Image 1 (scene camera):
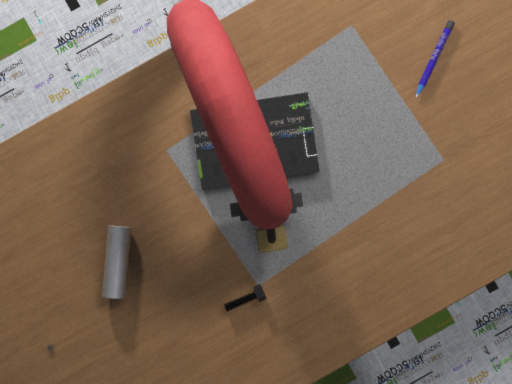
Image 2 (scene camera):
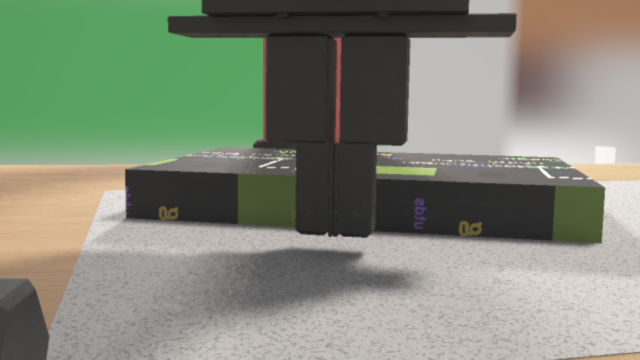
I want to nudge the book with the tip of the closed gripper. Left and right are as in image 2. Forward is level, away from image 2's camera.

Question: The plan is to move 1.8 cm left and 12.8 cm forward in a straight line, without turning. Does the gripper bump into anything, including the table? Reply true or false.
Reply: true
